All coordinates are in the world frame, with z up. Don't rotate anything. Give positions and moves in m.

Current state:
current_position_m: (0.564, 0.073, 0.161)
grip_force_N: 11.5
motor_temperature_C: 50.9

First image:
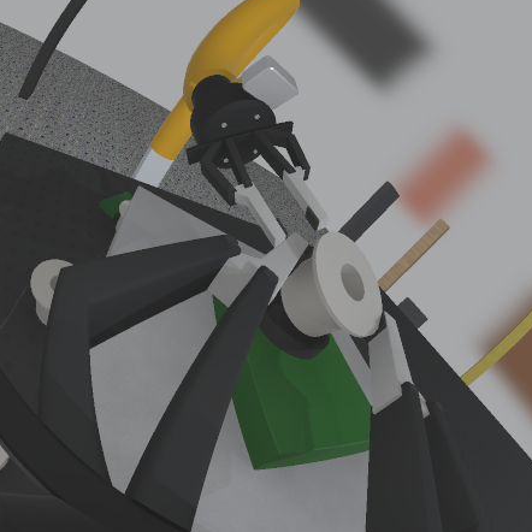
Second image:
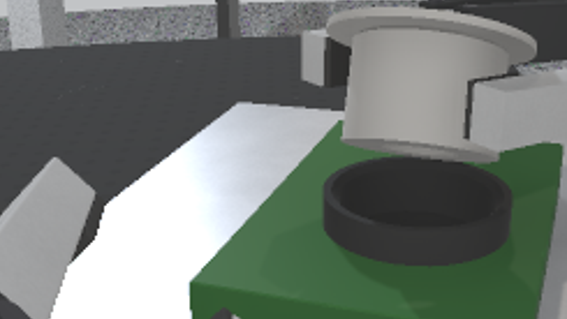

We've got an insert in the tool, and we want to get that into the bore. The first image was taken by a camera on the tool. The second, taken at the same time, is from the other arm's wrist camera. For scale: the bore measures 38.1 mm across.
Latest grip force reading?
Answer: 11.5 N
